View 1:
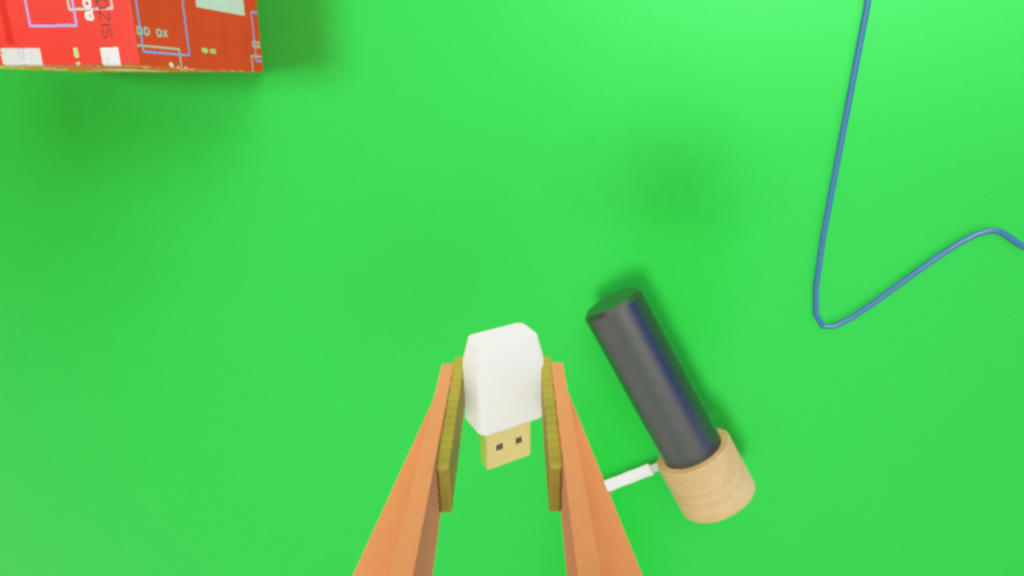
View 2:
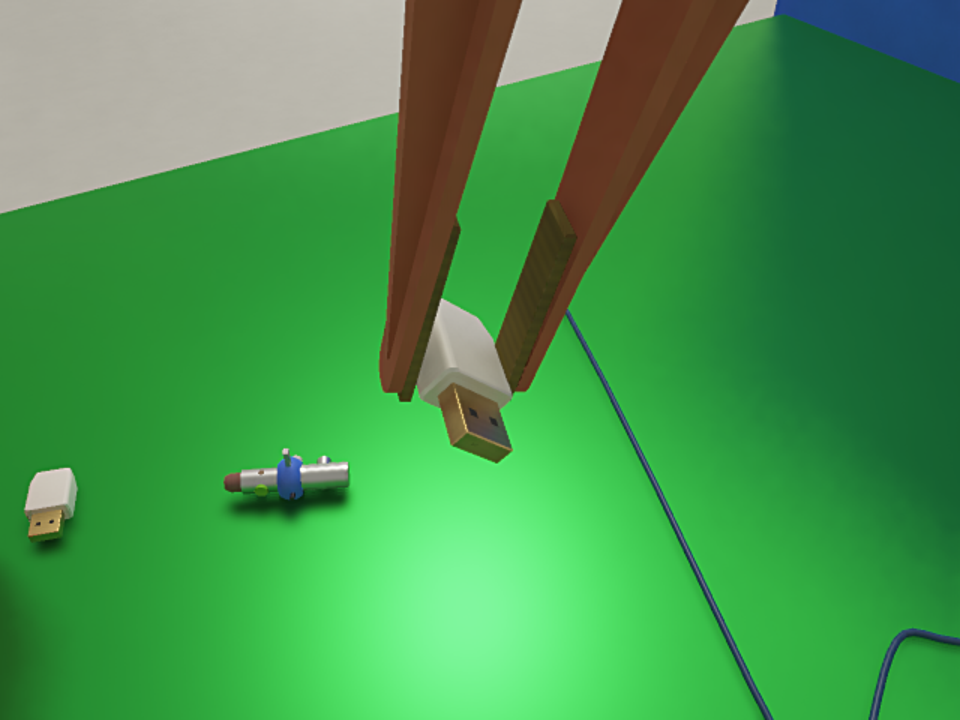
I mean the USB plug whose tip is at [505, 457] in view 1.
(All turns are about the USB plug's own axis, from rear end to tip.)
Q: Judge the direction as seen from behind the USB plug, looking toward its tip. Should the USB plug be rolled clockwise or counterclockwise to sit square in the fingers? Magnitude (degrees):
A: clockwise, 29°

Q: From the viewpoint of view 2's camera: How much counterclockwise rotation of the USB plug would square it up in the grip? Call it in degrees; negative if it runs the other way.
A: +29
